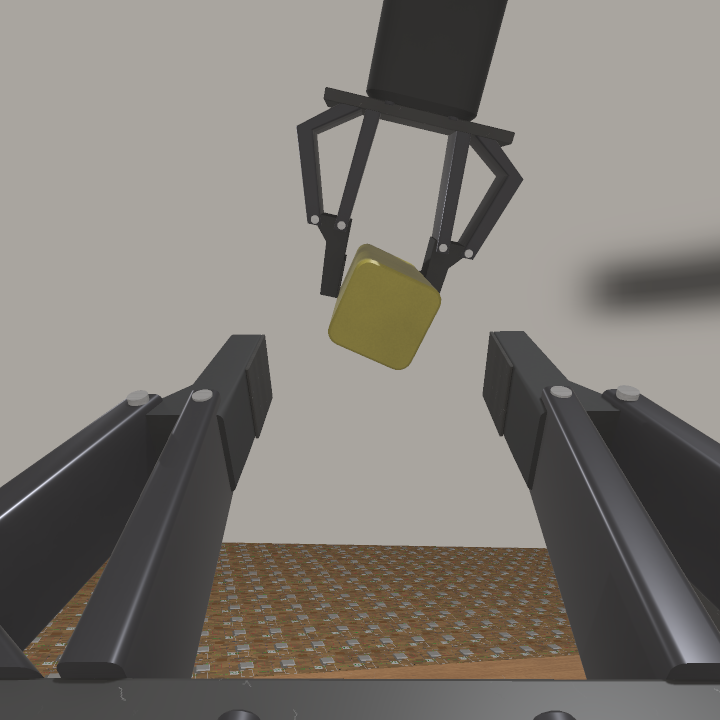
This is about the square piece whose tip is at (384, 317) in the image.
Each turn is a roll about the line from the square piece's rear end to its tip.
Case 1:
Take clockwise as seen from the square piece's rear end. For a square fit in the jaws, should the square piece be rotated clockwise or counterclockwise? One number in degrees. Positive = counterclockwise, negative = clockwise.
-12.5

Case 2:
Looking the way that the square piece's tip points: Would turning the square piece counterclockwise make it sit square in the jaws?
No

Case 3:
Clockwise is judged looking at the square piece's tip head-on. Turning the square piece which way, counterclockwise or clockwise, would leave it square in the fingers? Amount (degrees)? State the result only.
Counterclockwise, 12.5 degrees

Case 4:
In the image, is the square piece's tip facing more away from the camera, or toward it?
Toward
